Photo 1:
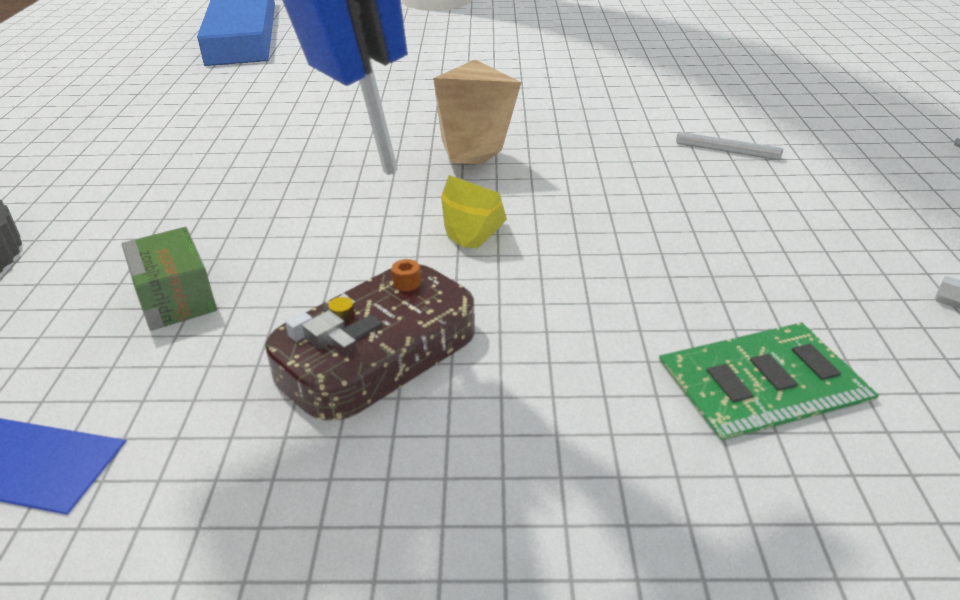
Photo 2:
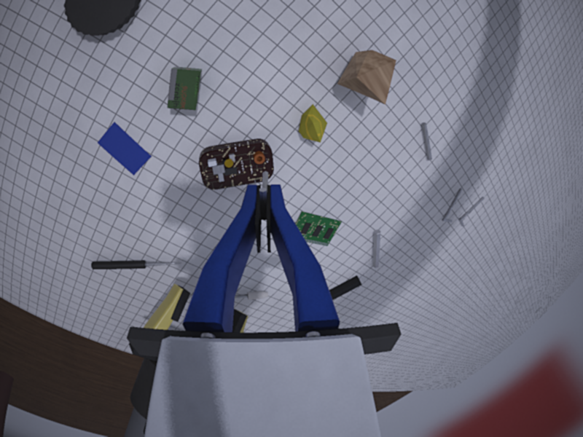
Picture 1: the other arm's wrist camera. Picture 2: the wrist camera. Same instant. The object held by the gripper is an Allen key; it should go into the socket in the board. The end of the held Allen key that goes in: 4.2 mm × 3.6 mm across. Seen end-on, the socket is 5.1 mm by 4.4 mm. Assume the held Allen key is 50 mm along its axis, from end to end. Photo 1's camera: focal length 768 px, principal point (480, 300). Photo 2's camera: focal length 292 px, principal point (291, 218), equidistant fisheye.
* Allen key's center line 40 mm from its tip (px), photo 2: (264, 207)

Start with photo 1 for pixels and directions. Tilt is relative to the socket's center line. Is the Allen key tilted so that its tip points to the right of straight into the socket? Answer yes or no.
yes

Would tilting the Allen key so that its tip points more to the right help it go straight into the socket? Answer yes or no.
no
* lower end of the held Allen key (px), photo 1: (390, 171)

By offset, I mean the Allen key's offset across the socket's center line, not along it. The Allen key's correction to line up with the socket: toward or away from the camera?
Toward

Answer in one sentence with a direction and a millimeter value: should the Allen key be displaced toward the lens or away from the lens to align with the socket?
It should be displaced 1.8 mm toward the lens.
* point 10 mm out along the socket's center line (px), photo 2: (261, 164)

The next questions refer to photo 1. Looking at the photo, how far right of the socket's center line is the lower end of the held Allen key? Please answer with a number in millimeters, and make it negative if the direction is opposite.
-1.6

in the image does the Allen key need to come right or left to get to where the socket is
right
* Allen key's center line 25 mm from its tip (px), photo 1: (370, 92)
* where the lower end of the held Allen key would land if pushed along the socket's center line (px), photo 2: (259, 156)
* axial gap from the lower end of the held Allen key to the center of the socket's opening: 31.4 mm
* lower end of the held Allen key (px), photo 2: (265, 173)
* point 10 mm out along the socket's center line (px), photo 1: (402, 238)

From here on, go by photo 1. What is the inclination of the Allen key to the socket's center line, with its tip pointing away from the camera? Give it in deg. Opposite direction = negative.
8

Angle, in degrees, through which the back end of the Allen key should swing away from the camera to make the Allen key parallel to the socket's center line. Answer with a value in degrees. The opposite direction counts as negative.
8
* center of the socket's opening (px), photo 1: (405, 266)

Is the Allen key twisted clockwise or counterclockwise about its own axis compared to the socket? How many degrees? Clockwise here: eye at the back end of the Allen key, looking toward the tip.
Hard to tell from this view: somewhere between 18 degrees clockwise and 13 degrees counterclockwise. I'd look again from closer, or from another side.
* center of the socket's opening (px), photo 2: (259, 159)
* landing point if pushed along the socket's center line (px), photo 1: (399, 263)
